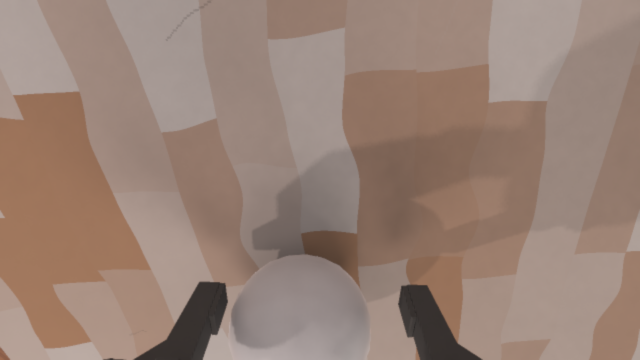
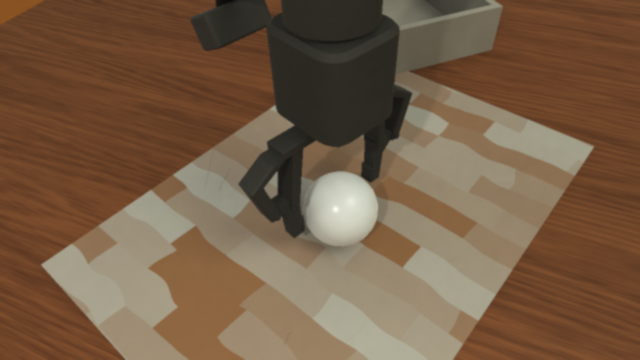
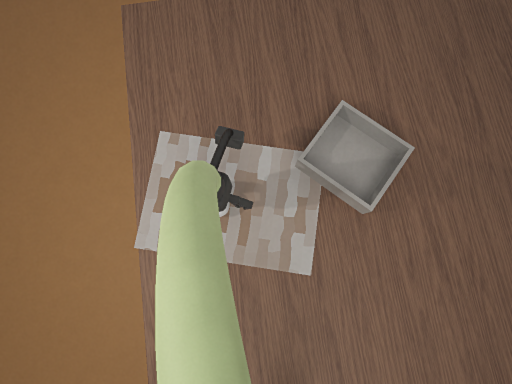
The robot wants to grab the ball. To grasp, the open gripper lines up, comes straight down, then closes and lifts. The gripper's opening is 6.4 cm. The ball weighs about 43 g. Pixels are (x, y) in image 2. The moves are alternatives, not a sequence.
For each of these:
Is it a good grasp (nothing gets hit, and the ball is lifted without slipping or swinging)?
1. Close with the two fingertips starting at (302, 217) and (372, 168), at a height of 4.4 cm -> No
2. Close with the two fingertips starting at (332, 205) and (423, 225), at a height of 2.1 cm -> No
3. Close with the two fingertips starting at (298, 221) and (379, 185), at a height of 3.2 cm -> Yes
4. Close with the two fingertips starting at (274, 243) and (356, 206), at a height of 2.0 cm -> No
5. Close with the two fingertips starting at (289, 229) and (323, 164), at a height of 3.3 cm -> No
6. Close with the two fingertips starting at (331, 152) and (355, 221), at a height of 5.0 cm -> No
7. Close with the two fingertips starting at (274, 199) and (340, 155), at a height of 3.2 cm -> No
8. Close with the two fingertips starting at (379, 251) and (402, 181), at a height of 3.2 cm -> No
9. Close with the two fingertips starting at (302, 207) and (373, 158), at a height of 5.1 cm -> No
